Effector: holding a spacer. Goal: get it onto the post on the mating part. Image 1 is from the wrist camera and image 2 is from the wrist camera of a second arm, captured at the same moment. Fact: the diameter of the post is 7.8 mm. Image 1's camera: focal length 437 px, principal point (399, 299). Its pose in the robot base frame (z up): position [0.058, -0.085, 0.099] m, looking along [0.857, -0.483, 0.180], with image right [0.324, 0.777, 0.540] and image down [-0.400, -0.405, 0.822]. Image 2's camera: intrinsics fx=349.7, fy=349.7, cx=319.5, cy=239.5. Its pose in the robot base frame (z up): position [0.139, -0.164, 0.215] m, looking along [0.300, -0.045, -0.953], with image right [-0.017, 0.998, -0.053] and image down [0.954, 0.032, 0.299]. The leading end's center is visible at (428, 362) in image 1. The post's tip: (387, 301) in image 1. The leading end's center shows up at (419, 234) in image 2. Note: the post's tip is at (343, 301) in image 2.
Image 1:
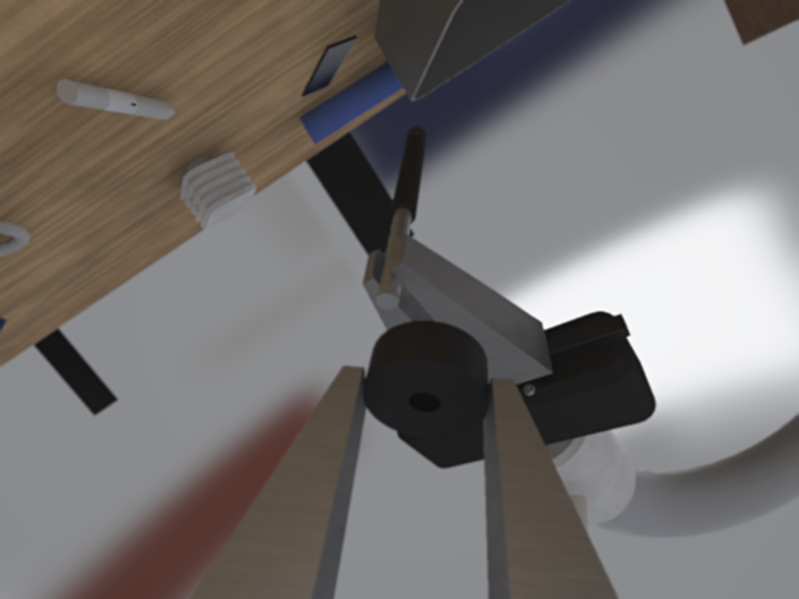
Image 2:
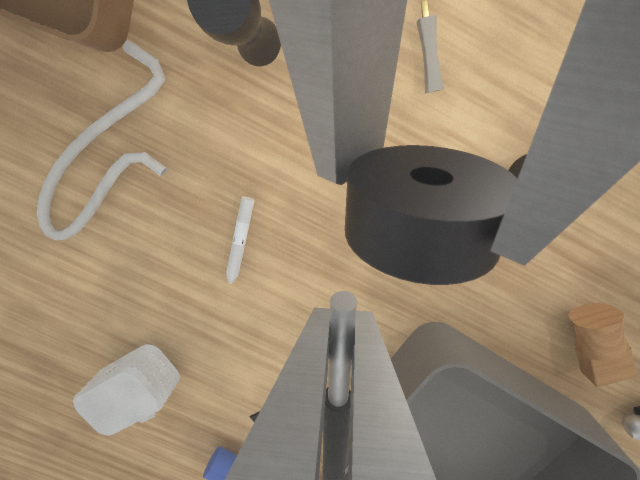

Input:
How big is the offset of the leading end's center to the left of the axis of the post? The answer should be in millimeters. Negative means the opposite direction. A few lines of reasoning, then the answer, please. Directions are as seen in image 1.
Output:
Leading end at (428, 362), post at (387, 301)
Gap along the axis ≈ 29.4 mm
Pushed straight on, it lands at (433, 293)
Its miss has a component of 44.8 px to the right
Scale that way ≈ 2.95 px/mm
Offset = 44.8 / 2.95 = 15.2 mm
Answer: -15.2
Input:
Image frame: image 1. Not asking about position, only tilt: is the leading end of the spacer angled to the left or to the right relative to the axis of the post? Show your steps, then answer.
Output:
Leading end at (428, 362)
10 mm back along its center line: (425, 390)
If it were straight, that would be at (426, 391)
The difference has a component of 1.3 px to the left
At about 3.74 px/mm, that's 1.3 / 3.74 = 0.3 mm
Its back end leans asin(0.3 / 10) = 2° that way, so its leading end points to the right
Answer: right
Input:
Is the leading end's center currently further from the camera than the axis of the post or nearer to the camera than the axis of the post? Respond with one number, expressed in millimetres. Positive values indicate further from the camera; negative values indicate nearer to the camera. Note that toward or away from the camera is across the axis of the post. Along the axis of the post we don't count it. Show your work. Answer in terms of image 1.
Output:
Image 1: leading end at (428, 362), post at (387, 301)
Image 2: leading end at (419, 234), post at (343, 301)
Let g be the gap along the axis, d the offset away from image 1's camera, and s the offset to the right in image 1
s ≈ 15.2 mm
In image 1 it looks 14.9 mm out along the axis: 0.69 g + 0.72 d - 0.05 s = 14.9
In image 2 it looks 15.5 mm out along the axis: 0.66 g - 0.57 d - 0.49 s = 15.5
Solving: g = 29.3 mm, d = -6.3 mm
Answer: -6.3
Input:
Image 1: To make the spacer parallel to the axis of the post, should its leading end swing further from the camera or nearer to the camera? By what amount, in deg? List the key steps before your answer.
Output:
Leading end at (428, 362)
10 mm back along its center line: (425, 390)
If it were straight, that would be at (426, 391)
The difference has a component of 1.0 px nearer to the camera
At about 2.22 px/mm, that's 1.0 / 2.22 = 0.5 mm
Its back end leans asin(0.5 / 10) = 3° that way, so its leading end points further from the camera
Answer: 3° nearer
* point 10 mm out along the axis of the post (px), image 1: (383, 322)
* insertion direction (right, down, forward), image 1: [0.10, -0.68, 0.73]
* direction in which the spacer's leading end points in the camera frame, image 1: [0.13, -0.64, 0.76]
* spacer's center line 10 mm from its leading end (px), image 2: (427, 194)
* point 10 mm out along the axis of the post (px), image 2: (345, 276)
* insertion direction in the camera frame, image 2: [0.00, 0.78, 0.63]
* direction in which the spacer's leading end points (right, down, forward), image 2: [0.00, 0.81, 0.59]
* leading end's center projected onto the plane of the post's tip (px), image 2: (400, 319)
